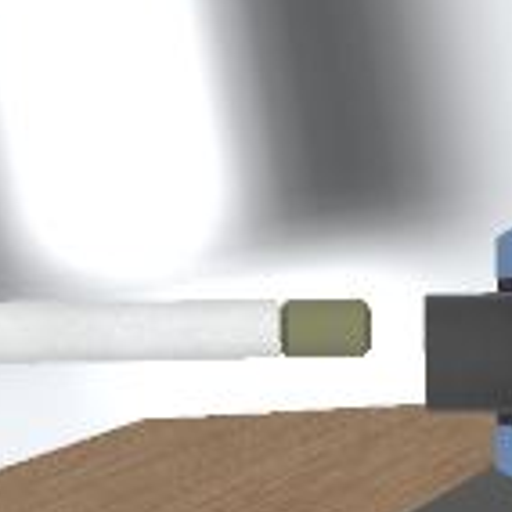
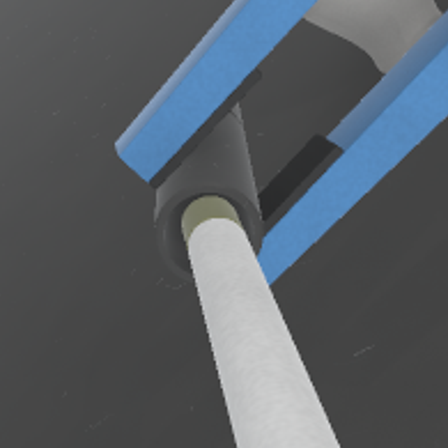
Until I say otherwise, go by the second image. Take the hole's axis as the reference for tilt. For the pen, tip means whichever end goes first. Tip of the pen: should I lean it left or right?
Right.

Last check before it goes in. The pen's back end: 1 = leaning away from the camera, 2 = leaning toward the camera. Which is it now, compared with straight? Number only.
2

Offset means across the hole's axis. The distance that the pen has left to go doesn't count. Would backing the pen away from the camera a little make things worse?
No

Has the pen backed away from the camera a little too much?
No

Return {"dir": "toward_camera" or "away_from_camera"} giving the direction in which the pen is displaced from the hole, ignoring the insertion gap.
{"dir": "toward_camera"}
